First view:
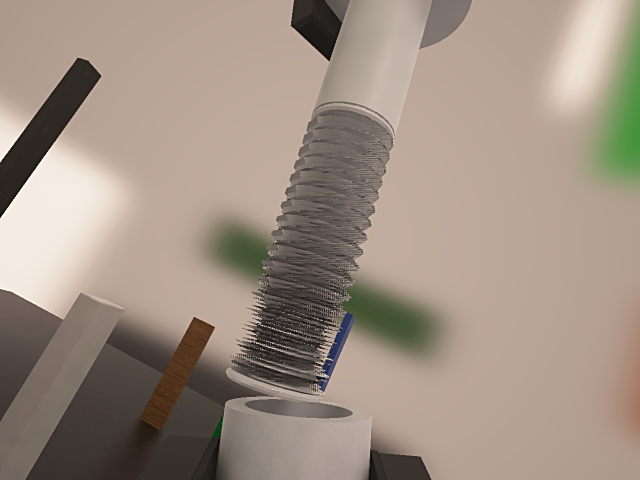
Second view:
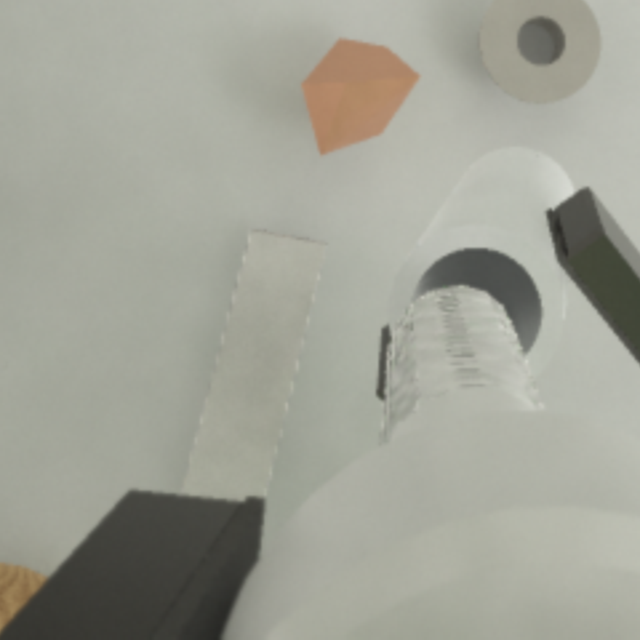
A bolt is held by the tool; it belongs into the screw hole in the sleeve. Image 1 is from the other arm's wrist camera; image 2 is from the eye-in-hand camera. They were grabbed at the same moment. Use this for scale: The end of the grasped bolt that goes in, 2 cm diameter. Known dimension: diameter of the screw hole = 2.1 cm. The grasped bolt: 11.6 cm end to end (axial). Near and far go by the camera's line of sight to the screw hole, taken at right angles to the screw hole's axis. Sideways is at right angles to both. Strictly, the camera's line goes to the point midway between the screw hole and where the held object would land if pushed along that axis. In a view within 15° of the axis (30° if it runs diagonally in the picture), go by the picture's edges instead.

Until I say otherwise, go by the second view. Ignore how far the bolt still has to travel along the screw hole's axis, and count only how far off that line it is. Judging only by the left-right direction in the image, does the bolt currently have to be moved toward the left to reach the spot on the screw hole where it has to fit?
No

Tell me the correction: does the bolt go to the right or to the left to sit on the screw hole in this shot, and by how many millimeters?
To the right, 1.5 millimeters

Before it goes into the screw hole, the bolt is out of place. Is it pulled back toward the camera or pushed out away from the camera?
Pushed out

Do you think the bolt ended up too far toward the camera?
No

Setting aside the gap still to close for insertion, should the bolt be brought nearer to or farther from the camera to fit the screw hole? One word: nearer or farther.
nearer

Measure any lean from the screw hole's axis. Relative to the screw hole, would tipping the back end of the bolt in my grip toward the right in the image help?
No

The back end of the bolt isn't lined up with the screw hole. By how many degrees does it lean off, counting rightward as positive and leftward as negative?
+7°

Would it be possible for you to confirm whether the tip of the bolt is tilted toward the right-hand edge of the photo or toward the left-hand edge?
It is tilted toward the left-hand edge.

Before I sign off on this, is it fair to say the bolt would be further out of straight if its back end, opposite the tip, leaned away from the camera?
No

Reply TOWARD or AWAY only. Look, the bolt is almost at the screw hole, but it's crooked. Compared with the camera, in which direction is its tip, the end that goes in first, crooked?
AWAY
